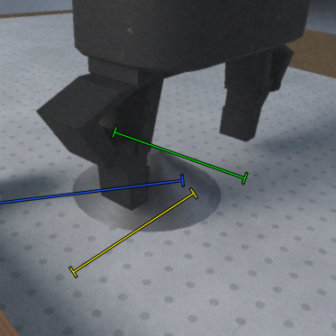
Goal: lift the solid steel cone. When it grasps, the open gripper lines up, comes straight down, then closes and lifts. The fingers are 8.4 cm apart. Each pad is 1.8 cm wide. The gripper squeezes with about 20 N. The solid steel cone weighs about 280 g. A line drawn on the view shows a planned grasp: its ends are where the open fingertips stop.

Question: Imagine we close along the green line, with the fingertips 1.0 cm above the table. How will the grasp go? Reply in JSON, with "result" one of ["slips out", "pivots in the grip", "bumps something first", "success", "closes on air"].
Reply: {"result": "slips out"}
